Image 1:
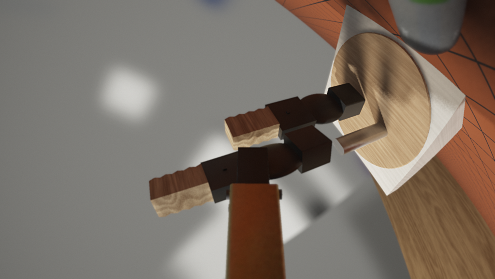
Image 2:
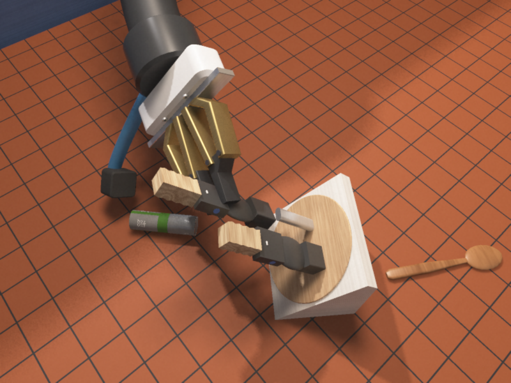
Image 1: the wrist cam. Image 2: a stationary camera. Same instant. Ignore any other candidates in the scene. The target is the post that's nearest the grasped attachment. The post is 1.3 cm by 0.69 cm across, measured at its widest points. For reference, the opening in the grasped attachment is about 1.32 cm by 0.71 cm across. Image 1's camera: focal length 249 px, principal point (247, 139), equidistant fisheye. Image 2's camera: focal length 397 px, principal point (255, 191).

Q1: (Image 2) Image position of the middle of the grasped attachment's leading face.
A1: (266, 217)
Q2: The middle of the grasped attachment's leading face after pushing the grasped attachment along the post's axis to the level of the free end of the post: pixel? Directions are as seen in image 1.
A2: (335, 138)
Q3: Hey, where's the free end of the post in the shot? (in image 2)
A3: (278, 214)
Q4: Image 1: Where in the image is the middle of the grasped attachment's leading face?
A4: (321, 143)
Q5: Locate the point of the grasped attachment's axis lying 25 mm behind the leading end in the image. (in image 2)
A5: (244, 210)
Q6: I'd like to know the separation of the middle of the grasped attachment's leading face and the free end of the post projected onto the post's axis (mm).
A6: 11.8
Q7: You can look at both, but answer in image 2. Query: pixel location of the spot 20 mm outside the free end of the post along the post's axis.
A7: (261, 208)
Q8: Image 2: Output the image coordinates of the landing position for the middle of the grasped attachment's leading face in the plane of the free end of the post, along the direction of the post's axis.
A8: (276, 220)
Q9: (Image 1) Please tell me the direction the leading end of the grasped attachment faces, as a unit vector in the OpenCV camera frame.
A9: [0.93, -0.28, 0.24]
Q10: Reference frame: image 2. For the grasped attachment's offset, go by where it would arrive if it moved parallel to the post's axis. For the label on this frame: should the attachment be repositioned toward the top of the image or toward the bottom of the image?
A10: Top
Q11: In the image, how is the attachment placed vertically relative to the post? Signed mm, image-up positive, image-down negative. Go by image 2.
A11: -6.1 mm
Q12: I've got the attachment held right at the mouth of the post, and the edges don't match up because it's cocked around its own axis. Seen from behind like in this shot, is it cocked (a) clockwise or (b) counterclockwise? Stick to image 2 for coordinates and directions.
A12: b
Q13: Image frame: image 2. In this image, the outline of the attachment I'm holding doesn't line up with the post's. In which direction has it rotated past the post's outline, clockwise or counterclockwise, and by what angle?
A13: Counterclockwise, 19°.
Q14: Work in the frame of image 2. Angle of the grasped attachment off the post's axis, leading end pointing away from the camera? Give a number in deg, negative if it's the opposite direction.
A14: 0
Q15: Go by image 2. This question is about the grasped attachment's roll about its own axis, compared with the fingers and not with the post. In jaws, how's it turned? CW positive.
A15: -19°
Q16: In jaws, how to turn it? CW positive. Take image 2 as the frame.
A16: +19°
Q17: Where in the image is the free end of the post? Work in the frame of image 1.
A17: (338, 146)
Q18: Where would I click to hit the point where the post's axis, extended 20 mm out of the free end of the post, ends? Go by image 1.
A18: (313, 156)
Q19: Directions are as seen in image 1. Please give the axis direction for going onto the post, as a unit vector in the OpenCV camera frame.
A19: [0.93, -0.28, 0.24]
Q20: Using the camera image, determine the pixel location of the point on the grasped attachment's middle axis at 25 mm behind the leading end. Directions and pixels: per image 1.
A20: (287, 155)
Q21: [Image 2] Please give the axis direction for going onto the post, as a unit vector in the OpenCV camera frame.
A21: [0.76, 0.29, 0.59]
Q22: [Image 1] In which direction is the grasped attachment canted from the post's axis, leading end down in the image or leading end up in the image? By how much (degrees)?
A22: 0 degrees
